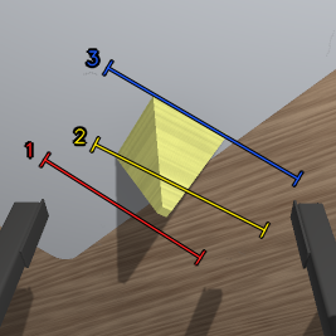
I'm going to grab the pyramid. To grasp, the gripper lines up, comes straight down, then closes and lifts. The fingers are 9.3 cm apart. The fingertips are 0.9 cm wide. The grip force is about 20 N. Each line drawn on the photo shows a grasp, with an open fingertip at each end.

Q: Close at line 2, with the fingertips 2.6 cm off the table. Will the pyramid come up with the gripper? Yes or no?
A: Yes
